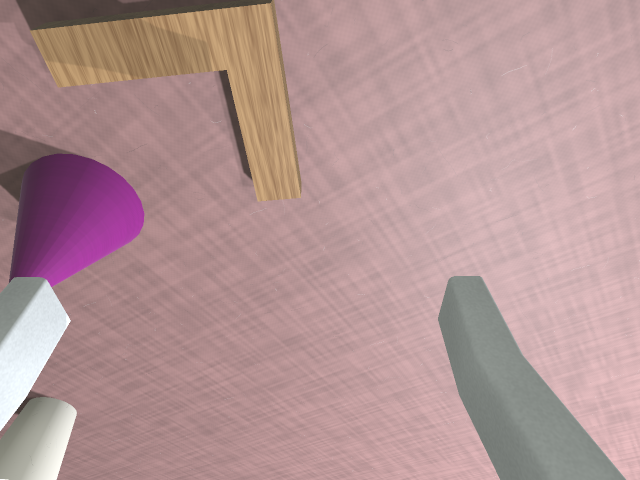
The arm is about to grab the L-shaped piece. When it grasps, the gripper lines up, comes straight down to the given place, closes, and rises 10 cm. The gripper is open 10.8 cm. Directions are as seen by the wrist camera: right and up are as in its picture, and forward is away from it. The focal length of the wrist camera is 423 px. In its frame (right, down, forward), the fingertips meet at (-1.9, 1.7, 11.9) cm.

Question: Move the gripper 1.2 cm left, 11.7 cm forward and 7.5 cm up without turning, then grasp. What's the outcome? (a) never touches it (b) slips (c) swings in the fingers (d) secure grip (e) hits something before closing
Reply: d
